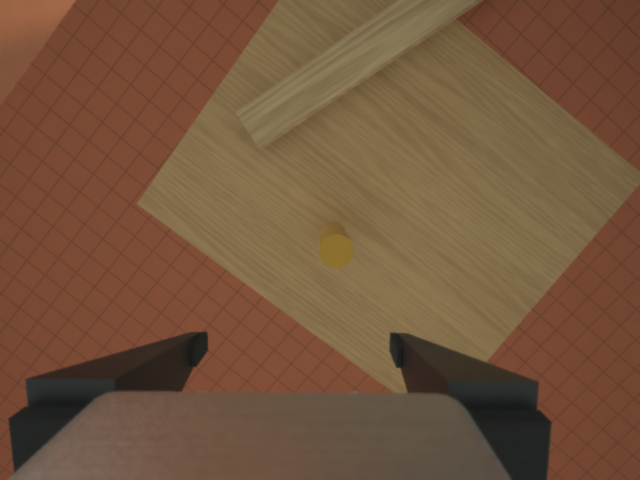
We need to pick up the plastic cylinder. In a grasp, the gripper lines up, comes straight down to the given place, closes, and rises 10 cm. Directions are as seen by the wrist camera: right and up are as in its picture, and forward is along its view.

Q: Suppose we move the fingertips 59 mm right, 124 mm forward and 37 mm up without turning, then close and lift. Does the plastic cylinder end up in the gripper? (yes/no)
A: no
